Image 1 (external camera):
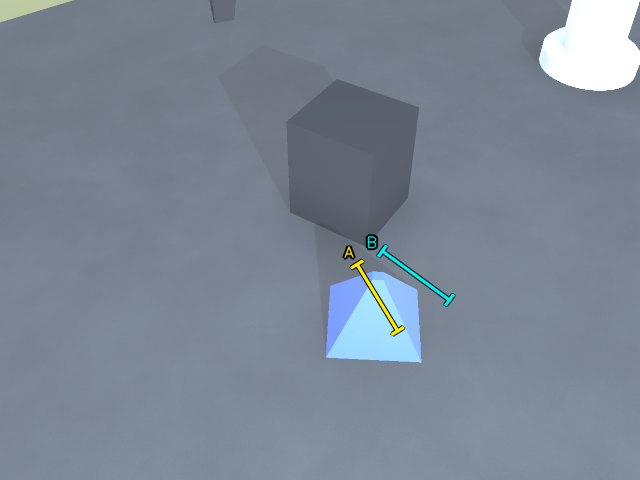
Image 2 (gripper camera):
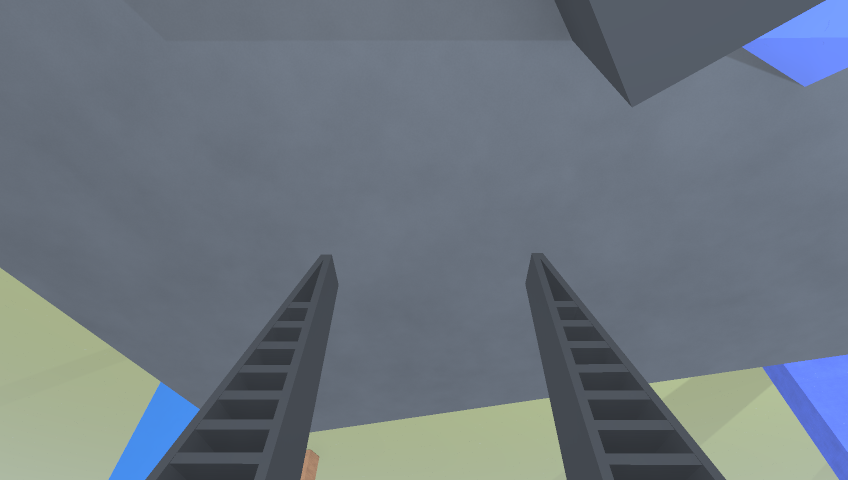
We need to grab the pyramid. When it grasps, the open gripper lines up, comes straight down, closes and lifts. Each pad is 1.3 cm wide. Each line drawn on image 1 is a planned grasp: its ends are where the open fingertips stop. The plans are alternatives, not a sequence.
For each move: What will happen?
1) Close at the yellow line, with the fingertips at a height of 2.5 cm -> It slips out of the fingers as they lift.
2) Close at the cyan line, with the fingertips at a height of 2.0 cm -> The fingers miss it, and close on air.
